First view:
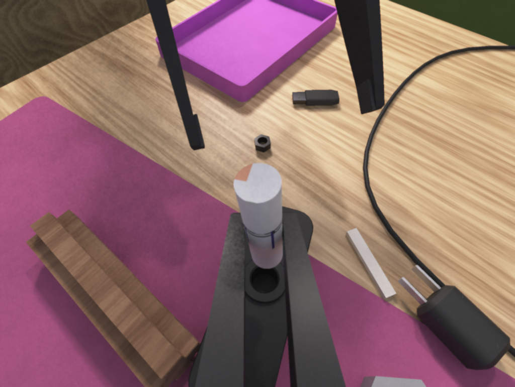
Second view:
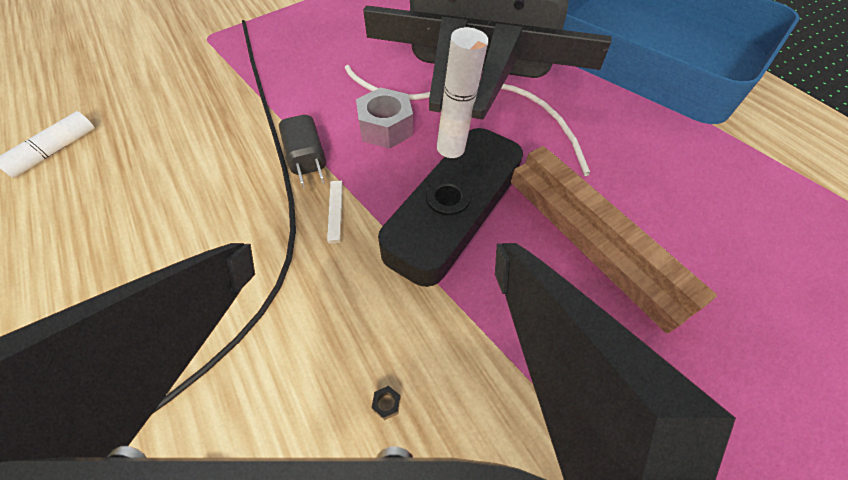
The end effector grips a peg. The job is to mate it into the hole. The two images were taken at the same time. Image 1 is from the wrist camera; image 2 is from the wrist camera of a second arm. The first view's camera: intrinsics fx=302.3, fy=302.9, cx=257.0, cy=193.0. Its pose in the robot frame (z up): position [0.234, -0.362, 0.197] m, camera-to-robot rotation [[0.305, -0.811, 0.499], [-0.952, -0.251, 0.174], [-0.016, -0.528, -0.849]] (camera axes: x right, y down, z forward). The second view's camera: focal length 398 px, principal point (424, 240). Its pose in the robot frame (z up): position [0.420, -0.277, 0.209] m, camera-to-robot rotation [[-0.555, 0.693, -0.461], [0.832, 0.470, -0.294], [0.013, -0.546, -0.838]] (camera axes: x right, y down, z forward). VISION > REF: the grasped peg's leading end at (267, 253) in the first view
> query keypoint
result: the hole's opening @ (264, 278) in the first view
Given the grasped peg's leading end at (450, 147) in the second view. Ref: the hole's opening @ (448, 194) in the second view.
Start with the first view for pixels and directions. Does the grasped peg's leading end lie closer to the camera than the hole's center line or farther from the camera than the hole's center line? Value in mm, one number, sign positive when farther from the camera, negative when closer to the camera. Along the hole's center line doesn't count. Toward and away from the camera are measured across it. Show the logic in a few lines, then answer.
The first view: lower end at (267, 253), hole at (264, 278)
The second view: lower end at (450, 147), hole at (448, 194)
Let g be the gap along the axis, d the offset away from the first view's camera, and s the offset to the right in the first view
s ≈ 1.0 mm
In the first view it looks 11.2 mm out along the axis: 0.28 g + 0.96 d - 0.01 s = 11.2
In the second view it looks 24.4 mm out along the axis: 0.64 g - 0.75 d + 0.16 s = 24.4
Solving: g = 38.4 mm, d = 0.5 mm
Answer: +0.5

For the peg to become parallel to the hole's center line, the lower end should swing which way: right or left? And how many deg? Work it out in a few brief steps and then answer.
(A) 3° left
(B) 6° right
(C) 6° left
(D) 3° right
Lower end at (267, 253)
50 mm back along its center line: (259, 198)
If it were straight, that would be at (268, 198)
The difference has a component of 9.0 px left
At about 3.03 px/mm, that's 9.0 / 3.03 = 3.0 mm
Its back end leans asin(3.0 / 50) = 3° that way, so its lower end points right
Answer: A
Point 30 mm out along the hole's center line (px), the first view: (264, 260)
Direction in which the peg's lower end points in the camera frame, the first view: [0.08, 0.53, 0.84]
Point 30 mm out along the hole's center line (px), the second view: (451, 158)
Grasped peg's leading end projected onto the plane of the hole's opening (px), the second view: (446, 194)
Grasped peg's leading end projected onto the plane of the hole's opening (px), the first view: (266, 277)

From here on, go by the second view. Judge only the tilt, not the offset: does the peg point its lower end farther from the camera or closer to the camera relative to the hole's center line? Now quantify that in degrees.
Farther, 1°
